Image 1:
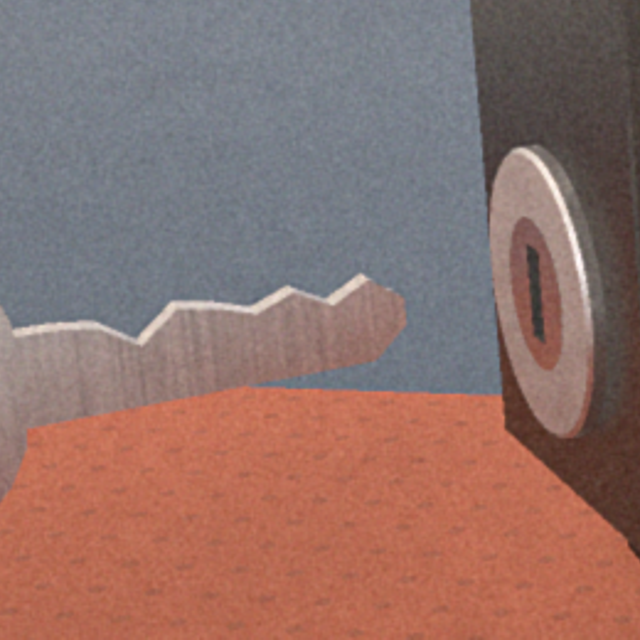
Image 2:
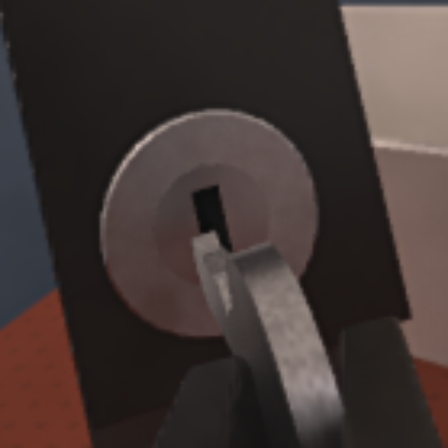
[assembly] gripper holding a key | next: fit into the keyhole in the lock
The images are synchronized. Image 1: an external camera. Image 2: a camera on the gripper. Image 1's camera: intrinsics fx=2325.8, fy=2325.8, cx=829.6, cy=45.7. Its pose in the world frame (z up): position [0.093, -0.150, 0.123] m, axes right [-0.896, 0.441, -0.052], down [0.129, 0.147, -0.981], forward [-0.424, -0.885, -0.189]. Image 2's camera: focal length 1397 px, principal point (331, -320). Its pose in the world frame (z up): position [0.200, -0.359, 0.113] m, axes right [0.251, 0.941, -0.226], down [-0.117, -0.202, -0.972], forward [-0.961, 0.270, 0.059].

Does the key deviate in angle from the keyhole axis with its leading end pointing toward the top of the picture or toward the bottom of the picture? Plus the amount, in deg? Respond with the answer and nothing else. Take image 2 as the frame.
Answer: 0°
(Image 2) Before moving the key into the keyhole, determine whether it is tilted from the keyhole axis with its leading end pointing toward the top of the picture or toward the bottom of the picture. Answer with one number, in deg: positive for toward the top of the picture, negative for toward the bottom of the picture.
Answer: 0
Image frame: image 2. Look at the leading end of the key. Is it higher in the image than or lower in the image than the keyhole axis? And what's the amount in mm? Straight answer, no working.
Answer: lower, 0.5 mm
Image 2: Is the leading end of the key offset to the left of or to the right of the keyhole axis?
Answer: left
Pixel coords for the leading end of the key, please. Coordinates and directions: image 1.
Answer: (401, 307)
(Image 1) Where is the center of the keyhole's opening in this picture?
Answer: (536, 293)
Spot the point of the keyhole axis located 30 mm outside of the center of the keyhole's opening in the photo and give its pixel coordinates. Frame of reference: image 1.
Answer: (193, 357)
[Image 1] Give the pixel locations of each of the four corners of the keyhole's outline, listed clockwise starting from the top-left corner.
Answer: (526, 242), (538, 251), (546, 344), (533, 335)
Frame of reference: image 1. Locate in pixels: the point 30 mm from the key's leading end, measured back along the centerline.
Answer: (45, 374)
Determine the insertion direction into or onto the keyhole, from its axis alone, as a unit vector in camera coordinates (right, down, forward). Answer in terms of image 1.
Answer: [0.89, -0.13, 0.43]
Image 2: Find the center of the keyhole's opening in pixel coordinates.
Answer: (212, 224)
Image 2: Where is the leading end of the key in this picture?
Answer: (206, 257)
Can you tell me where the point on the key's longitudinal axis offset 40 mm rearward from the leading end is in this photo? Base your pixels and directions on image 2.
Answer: (285, 398)
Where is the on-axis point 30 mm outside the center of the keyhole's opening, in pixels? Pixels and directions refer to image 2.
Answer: (266, 303)
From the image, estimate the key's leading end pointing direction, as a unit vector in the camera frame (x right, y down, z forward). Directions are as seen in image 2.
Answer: [-0.25, 0.11, 0.96]
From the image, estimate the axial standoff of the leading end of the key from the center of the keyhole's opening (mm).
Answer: 11.5 mm
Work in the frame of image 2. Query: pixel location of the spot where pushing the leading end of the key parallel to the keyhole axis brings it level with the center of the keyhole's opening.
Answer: (189, 230)
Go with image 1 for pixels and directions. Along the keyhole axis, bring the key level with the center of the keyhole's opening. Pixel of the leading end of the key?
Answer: (525, 285)
